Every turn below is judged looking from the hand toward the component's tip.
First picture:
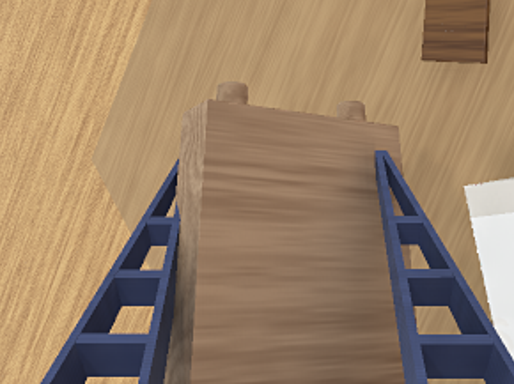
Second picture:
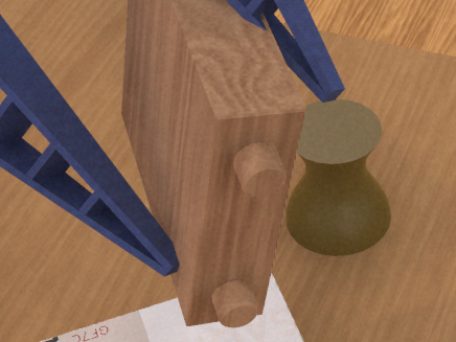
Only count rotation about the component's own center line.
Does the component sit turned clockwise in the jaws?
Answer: yes
